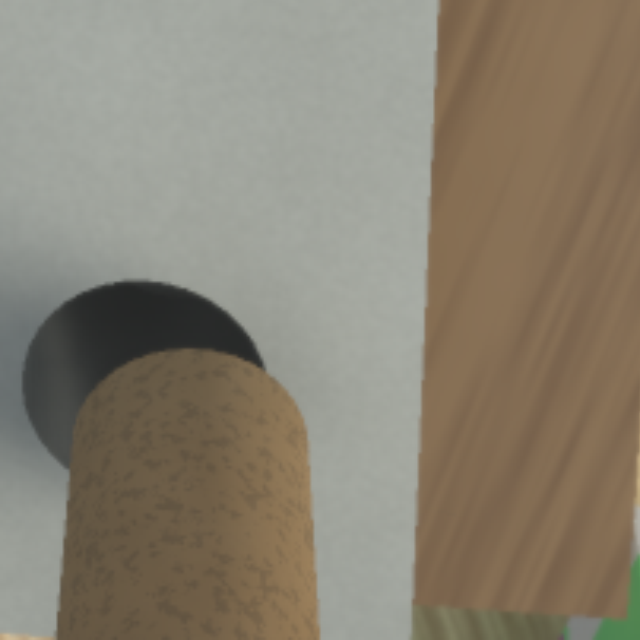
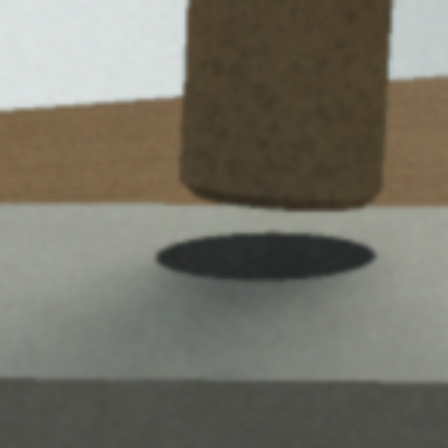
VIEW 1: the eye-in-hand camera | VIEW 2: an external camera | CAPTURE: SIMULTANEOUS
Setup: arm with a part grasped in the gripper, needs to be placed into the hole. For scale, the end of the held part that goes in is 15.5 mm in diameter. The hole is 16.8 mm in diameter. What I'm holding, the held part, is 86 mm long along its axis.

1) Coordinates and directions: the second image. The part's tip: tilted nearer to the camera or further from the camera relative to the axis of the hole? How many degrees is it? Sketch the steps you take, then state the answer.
If it were straight, the part would be seen about 78° from end-on
It's seen about 83° from end-on
Its tail end leans 83 - 78 = 5° further from the camera, so its tip points nearer to the camera
Answer: nearer, 5°
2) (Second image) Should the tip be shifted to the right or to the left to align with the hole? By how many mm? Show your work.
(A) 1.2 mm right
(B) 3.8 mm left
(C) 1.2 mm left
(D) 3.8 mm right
Tip at (280,199), hole at (265,255)
Gap along the axis ≈ 3.6 mm
Pushed straight in, it lands at (281,246)
Its miss has a component of 15.4 px to the right
Scale that way ≈ 13.12 px/mm
Offset = 15.4 / 13.12 = 1.2 mm
Answer: C
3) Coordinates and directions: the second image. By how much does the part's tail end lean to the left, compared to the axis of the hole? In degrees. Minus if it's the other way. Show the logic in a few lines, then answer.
Tip at (280,199)
10 mm back along its center line: (286,66)
If it were straight, that would be at (276,67)
The difference has a component of 10.1 px to the right
At about 13.29 px/mm, that's 10.1 / 13.29 = 0.8 mm
Its tail end leans asin(0.8 / 10) = 5° that way, so its tip points to the left
Answer: -5
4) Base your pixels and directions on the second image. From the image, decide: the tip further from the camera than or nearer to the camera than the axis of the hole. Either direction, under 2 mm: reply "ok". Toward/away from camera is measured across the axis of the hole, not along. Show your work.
The second image: tip at (280,199), hole at (265,255)
The first image: tip at (190,437), hole at (145,391)
Let g be the gap along the axis, d the offset away from the second image's camera, and s the offset to the right in the second image
s ≈ 1.2 mm
In the second image it looks 4.3 mm out along the axis: 0.98 g + 0.22 d = 4.3
In the first image it looks 3.5 mm across the axis (right is positive): 0.97 d + 0.24 s = 3.5
Solving: g = 3.6 mm, d = 3.3 mm
Answer: further
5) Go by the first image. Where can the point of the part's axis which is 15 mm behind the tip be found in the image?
(188,599)
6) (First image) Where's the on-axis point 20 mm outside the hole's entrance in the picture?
(109,582)
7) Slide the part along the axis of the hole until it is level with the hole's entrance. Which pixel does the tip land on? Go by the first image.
(195,405)
